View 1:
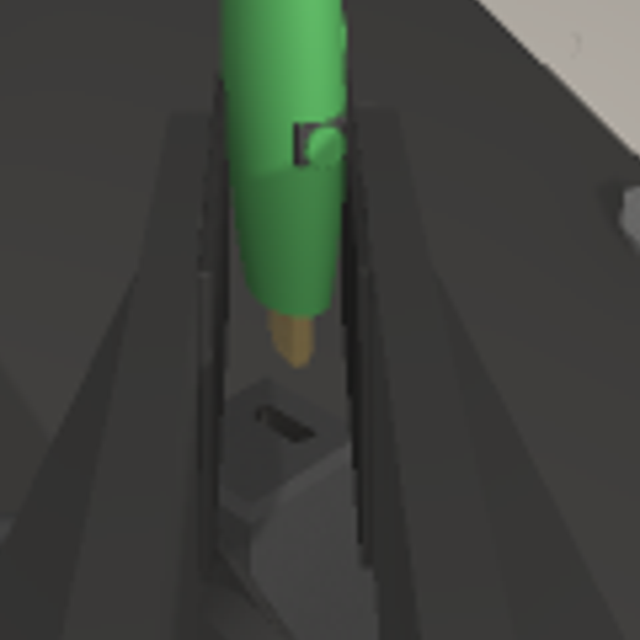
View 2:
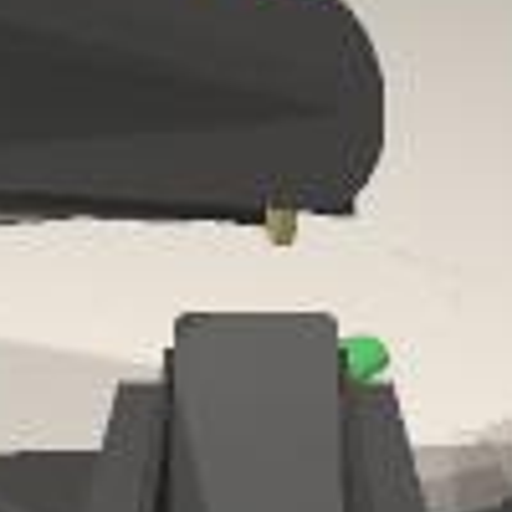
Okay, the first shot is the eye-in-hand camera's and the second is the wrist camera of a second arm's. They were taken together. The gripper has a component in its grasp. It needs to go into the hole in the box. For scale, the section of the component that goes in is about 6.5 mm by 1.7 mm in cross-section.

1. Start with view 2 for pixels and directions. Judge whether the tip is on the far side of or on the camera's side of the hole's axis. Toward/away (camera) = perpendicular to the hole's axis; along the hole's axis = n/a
Camera's side
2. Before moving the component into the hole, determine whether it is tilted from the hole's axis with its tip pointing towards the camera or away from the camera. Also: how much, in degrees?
0 deg
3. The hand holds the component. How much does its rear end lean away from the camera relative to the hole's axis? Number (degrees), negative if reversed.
0
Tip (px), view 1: (289, 354)
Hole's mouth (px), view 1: (282, 423)
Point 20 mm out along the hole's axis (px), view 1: (277, 211)
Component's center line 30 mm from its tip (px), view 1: (281, 34)
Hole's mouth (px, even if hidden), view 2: (281, 316)
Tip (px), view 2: (280, 243)
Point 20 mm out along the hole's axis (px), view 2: (279, 120)
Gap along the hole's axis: 7 mm
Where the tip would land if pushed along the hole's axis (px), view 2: (281, 315)
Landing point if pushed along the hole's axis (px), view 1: (291, 430)
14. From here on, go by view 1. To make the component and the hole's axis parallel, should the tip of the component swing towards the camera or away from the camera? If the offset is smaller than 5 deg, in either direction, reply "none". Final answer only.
none
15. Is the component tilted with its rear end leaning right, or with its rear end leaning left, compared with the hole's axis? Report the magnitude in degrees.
0 deg
